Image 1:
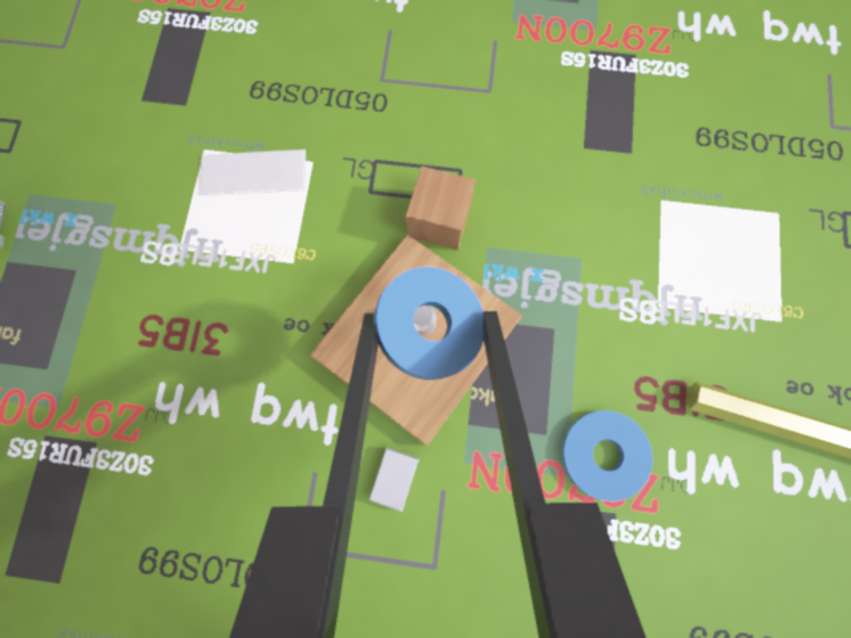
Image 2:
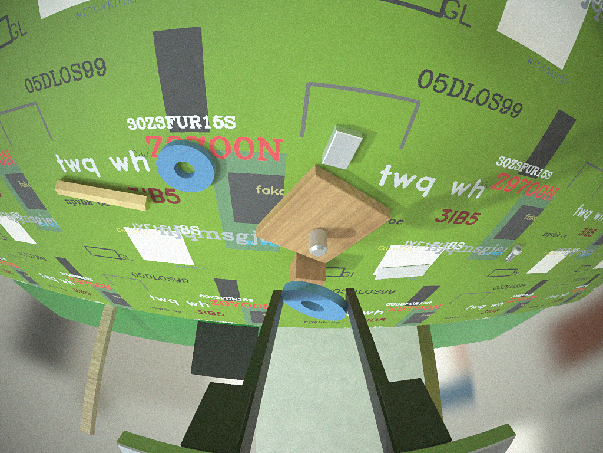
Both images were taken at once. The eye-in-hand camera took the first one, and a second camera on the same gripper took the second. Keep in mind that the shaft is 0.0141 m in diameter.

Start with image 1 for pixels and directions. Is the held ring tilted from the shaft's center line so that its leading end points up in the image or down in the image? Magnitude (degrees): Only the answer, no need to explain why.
down, 1 degree

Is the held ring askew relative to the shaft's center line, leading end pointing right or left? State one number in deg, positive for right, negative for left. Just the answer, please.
-19

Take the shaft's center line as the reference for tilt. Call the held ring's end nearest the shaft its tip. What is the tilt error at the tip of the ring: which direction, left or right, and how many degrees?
Left, 19°

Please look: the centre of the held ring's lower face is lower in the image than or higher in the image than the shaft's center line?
lower

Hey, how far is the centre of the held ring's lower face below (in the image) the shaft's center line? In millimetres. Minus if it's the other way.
13.6

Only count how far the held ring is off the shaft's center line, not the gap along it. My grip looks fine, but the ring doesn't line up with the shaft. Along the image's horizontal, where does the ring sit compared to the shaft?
To the right of it.

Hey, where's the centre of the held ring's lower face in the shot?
(427, 324)

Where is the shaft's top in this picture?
(421, 315)

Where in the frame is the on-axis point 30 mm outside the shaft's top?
(420, 298)

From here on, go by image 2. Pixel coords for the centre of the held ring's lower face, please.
(315, 298)

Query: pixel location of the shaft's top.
(318, 252)

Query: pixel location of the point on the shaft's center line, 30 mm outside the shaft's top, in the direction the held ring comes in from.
(319, 289)

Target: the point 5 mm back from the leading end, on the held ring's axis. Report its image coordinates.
(313, 305)

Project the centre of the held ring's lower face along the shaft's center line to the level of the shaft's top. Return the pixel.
(314, 242)

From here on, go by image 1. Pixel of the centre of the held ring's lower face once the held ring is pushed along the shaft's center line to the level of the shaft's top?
(428, 344)
